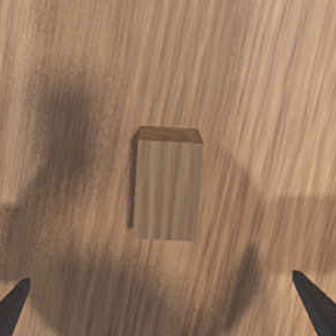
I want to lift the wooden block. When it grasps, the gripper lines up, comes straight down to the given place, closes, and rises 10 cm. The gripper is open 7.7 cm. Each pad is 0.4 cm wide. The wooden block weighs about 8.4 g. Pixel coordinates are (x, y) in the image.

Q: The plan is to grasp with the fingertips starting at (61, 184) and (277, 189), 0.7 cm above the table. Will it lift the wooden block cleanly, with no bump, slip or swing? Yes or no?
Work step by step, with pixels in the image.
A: Way in: clear.
The fingers overlap it by 1.3 cm from their tips.
Width at the pads: 2.0 cm
Once gripped, the pads press on it head-on.
Weight: about 8.4 g
Center of mass: (166, 181), 0.3 cm horizontally from the middle of where it's gripped
The pads can hold that.
Answer: Yes
